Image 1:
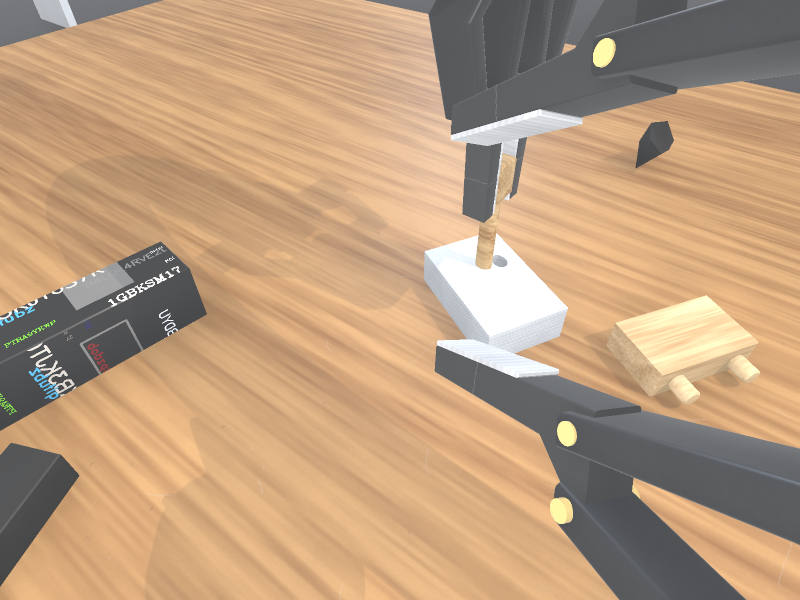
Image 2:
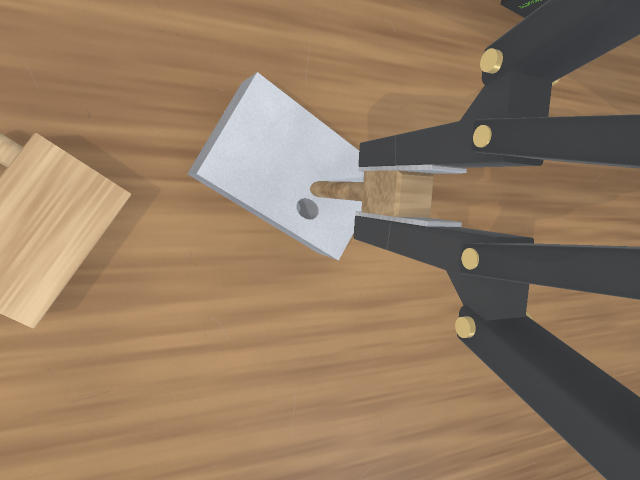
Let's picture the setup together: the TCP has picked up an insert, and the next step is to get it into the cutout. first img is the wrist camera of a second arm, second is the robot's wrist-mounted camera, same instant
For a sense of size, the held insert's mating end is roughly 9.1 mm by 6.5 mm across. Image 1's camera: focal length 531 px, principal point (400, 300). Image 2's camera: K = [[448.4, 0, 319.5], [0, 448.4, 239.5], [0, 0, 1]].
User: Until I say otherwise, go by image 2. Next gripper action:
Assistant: Turn the insert 28° clockwise, as seen from its back end. Shift the insert 8.4 mm down in the image and 4.4 mm toward the camera. Then push it straight in.
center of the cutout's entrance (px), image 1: (499, 260)
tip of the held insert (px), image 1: (483, 265)
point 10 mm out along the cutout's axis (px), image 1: (501, 245)
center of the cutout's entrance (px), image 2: (307, 208)
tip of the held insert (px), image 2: (320, 189)
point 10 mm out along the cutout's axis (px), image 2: (318, 210)
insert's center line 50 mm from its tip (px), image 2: (391, 193)
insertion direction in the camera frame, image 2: [-0.43, -0.13, 0.89]
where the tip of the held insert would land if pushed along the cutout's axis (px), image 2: (320, 189)
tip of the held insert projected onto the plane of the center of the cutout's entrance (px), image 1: (483, 265)
